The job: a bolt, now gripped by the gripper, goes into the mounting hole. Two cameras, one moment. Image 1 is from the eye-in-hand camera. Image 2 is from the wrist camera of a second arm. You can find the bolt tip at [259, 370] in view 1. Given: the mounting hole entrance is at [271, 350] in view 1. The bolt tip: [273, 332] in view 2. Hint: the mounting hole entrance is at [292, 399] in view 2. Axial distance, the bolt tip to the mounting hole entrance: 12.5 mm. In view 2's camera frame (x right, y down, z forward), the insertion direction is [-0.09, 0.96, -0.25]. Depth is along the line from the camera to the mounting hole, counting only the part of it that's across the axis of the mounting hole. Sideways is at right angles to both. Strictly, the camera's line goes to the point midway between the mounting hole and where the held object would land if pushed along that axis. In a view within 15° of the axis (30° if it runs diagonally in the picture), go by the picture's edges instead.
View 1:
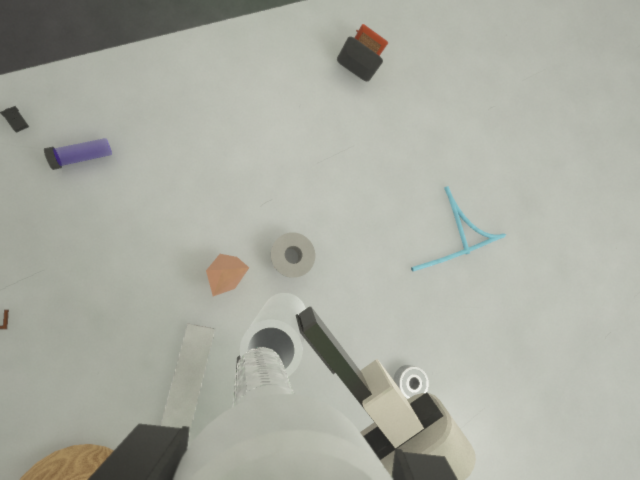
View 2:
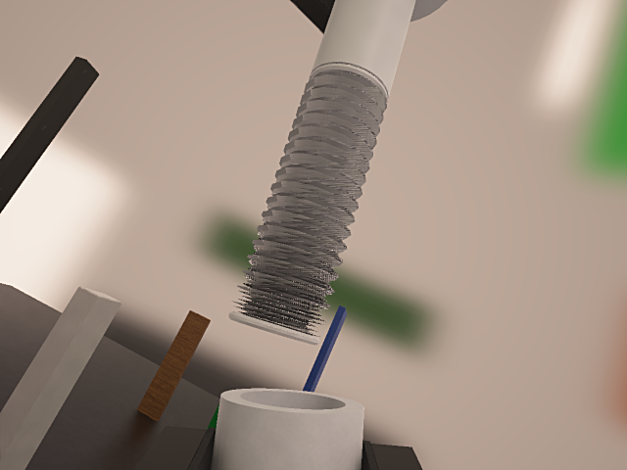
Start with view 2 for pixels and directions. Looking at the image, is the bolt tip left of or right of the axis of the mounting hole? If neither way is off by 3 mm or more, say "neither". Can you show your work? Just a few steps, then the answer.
Leading end at [273, 332], mounting hole at [292, 399]
Gap along the axis ≈ 12.5 mm
Pushed straight in, it lands at [265, 398]
Its miss has a component of 27.0 px left
Scale that way ≈ 5.09 px/mm
Offset = 27.0 / 5.09 = 5.3 mm
Answer: left
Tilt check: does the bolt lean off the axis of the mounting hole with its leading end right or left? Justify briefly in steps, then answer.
Leading end at [273, 332]
50 mm back along its center line: [339, 119]
If it were straight, that would be at [297, 113]
The difference has a component of 42.3 px right
At about 4.28 px/mm, that's 42.3 / 4.28 = 9.9 mm
Its tail end leans asin(9.9 / 50) = 11° that way, so its leading end points left
Answer: left
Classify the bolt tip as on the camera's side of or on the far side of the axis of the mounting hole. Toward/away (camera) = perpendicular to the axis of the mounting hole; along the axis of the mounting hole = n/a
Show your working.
View 2: leading end at [273, 332], mounting hole at [292, 399]
View 1: leading end at [259, 370], mounting hole at [271, 350]
Let g be the gap along the axis, d the offset away from view 2's camera, and s the offset to the right in view 2
s ≈ -5.3 mm
In view 2 it looks 12.1 mm out along the axis: 0.99 g + 0.14 d = 12.1
In view 1 it looks -1.5 mm across the axis (right is positive): -0.84 d + 0.54 s = -1.5
Solving: g = 12.5 mm, d = -1.6 mm
Answer: camera's side
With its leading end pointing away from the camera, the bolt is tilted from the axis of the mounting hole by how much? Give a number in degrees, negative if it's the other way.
1
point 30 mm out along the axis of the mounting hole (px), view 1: [262, 374]
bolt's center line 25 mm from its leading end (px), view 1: [262, 387]
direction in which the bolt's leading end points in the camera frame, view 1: [-0.18, 0.07, 0.98]
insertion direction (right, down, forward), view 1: [-0.01, -0.03, 1.00]
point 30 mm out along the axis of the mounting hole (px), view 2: [306, 252]
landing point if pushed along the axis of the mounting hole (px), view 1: [263, 360]
